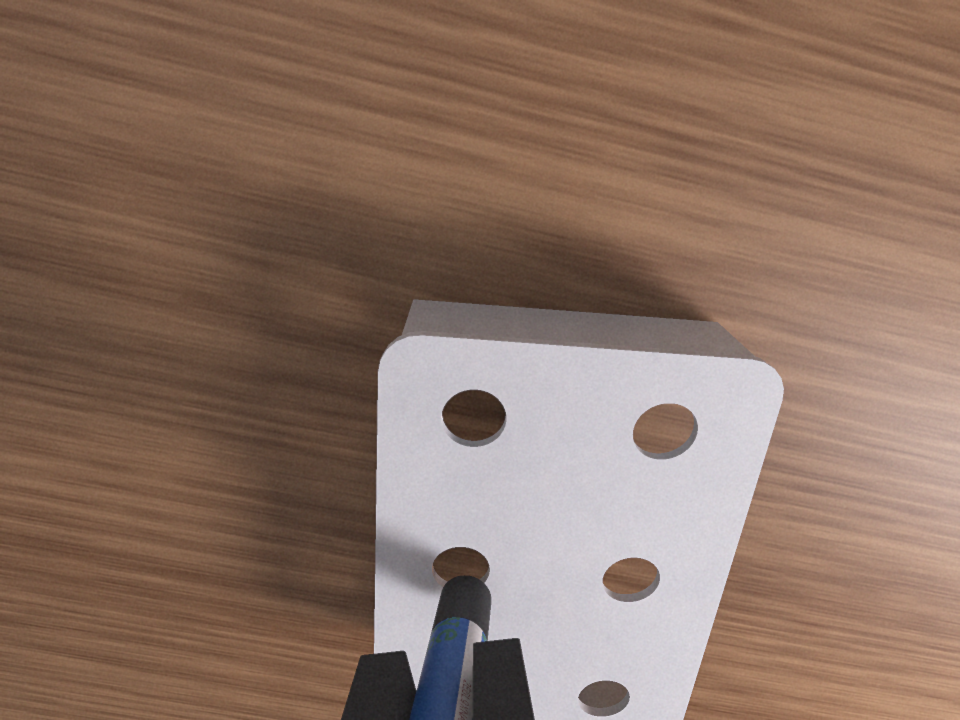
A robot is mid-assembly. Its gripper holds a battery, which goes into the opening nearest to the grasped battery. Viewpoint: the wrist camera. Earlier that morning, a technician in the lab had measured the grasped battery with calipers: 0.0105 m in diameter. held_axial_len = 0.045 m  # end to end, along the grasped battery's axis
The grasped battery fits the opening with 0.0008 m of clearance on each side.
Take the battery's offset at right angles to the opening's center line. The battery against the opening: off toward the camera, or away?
away

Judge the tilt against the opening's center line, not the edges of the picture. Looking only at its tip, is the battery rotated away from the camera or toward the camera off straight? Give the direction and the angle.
Away from the camera, 13°

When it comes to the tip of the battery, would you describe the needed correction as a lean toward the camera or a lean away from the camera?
Toward

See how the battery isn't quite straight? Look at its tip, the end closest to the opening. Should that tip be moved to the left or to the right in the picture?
Left

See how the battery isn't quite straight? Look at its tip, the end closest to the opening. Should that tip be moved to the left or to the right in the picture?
Left

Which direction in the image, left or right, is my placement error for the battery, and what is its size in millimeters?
Right, 1.3 mm

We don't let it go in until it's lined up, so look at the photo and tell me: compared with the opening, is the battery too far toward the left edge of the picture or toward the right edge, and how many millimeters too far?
Toward the right edge, 1.3 mm
